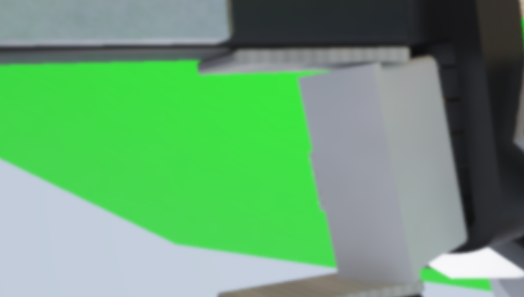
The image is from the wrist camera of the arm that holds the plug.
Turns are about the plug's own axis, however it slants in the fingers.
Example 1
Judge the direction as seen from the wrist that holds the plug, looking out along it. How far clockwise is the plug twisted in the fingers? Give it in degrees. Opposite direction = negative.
-3.1
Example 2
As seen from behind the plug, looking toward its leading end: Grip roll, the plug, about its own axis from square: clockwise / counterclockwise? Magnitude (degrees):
counterclockwise, 3.1°
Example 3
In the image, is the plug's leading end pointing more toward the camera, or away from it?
away
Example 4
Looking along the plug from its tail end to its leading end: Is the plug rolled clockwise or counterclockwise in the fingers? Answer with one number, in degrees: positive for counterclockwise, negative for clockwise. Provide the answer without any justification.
3.1
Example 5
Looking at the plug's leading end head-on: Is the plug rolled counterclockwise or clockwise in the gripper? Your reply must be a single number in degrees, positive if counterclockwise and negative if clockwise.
-3.1
